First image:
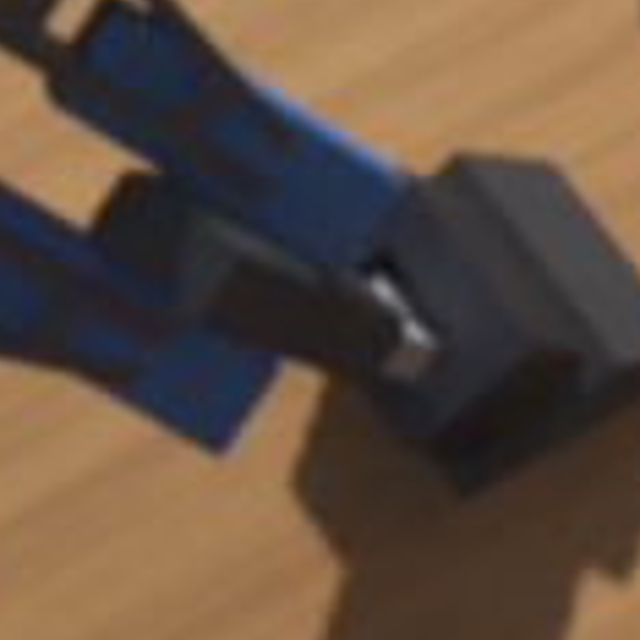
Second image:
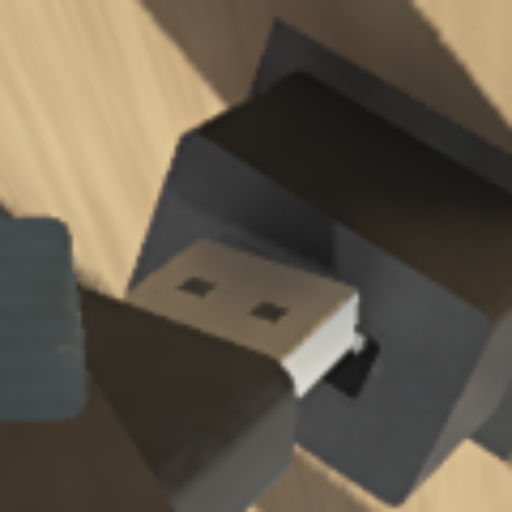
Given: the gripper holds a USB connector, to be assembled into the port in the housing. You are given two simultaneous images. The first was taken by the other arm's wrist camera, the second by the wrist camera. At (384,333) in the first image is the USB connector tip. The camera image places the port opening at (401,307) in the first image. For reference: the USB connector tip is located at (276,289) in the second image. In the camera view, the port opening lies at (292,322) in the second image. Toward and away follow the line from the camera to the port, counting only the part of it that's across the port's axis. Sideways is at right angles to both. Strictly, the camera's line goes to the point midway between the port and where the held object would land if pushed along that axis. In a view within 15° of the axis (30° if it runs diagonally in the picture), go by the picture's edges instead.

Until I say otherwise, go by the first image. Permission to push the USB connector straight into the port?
No. Swing the USB connector's tail end 4 degrees down in the image, pivoting on its leading end. Turn it 16 degrees clockwise, as seen from its tail end. Move the USB connector 3 mm up in the image. Then guide it straight in.
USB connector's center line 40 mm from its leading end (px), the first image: (187,251)
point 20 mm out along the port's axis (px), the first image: (309,280)
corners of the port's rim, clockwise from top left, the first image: (349,277), (385,243), (455,337), (417,371)
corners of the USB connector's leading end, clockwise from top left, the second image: (200,234), (360,287), (354,345), (198,291)
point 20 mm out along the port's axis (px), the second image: (109,456)
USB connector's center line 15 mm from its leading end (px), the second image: (146,399)
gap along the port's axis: 1 mm
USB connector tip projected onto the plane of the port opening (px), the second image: (287,281)
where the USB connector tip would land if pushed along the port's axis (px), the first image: (390,334)
